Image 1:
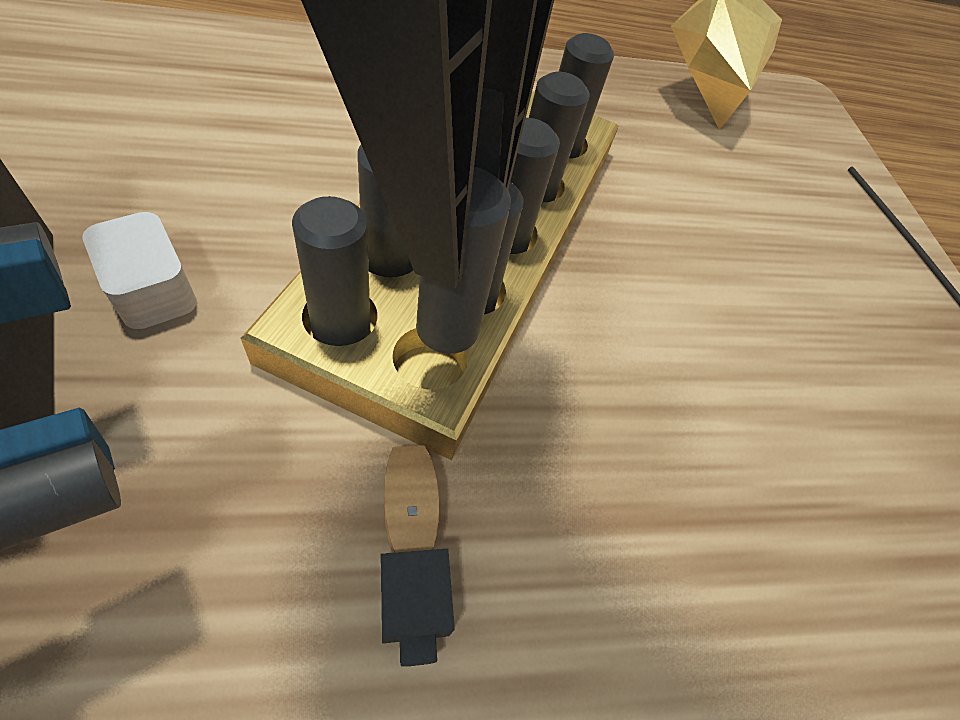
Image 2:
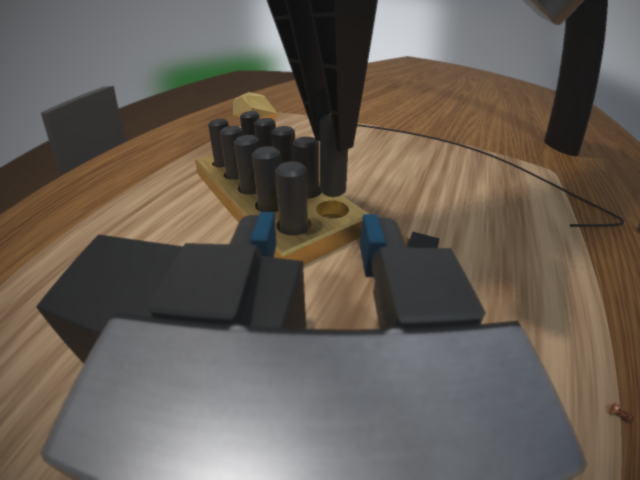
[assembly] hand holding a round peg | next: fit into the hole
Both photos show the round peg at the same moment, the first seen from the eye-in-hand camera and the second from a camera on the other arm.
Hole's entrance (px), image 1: (430, 356)
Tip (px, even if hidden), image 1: (447, 331)
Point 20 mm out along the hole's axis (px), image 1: (436, 313)
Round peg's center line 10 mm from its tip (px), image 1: (450, 308)
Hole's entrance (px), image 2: (332, 209)
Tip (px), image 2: (332, 191)
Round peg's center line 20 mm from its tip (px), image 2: (333, 163)
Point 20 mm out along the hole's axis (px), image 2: (333, 181)
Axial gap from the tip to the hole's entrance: 10 mm
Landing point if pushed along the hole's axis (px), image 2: (332, 205)
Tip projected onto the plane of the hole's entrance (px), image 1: (443, 351)
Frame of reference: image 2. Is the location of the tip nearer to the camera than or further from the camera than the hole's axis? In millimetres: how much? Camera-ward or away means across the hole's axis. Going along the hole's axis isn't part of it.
4 mm further
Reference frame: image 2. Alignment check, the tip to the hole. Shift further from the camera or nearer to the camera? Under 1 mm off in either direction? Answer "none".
Nearer
